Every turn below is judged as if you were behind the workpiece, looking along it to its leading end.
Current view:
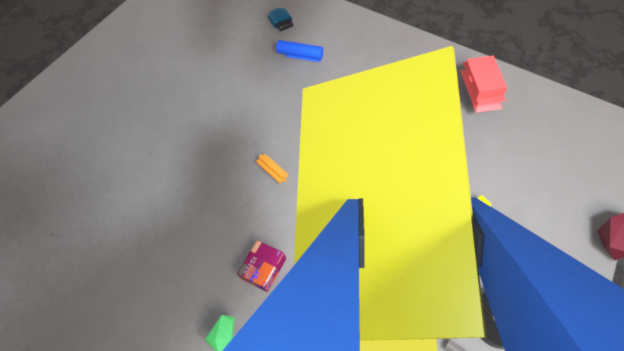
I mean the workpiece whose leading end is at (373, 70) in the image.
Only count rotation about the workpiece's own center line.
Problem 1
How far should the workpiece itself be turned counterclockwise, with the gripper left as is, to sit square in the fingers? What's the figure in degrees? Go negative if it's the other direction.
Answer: -27
